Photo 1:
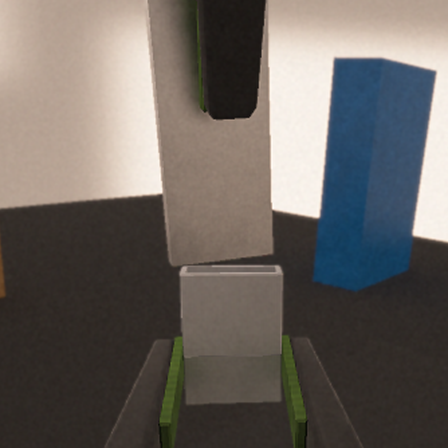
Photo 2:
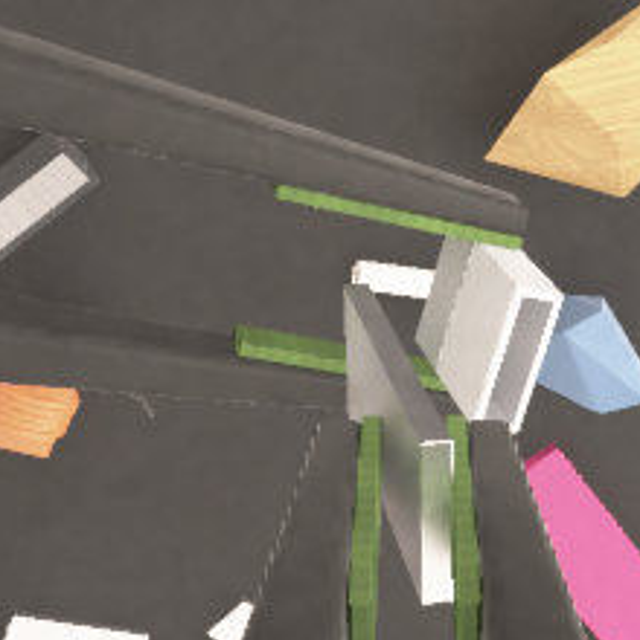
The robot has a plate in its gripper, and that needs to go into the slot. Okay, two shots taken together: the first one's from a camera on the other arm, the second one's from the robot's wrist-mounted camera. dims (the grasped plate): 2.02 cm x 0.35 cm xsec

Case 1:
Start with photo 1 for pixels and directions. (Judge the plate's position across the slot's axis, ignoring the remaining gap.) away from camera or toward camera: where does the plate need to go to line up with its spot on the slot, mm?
away from camera, 30 mm
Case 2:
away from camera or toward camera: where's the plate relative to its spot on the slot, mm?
toward camera, 30 mm
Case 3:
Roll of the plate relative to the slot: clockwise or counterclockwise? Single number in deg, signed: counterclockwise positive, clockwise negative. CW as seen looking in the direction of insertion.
16.1
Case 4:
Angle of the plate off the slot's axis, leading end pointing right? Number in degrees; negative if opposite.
2.0
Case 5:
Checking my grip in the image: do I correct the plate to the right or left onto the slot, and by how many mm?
Right, 2 mm
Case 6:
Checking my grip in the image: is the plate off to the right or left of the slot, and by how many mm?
Left, 2 mm
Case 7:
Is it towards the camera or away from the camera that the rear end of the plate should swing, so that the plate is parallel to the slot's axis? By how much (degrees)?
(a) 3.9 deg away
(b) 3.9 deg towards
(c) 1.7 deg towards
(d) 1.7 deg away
a
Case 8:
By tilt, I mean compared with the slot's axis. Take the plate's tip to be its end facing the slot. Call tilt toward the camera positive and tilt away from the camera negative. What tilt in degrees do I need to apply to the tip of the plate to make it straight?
+3.9°
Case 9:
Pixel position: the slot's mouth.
(231, 269)
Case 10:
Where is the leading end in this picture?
(221, 258)
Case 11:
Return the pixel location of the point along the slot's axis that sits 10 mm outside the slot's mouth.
(230, 229)
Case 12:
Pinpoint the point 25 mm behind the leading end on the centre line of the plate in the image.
(214, 124)
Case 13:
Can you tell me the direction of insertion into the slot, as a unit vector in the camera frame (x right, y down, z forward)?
[-0.01, 0.94, 0.35]
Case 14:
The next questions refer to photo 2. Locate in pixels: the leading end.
(357, 350)
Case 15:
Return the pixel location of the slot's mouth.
(517, 362)
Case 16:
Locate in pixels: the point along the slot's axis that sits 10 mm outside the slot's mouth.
(538, 390)
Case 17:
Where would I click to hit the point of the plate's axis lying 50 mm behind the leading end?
(435, 521)
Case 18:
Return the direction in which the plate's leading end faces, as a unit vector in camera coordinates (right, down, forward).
[-0.28, -0.41, 0.87]
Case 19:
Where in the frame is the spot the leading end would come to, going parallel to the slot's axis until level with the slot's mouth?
(342, 322)
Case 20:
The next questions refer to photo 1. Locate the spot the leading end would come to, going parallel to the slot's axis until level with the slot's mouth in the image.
(222, 307)
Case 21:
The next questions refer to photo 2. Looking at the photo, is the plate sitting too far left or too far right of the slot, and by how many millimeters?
Too far left, 27 mm
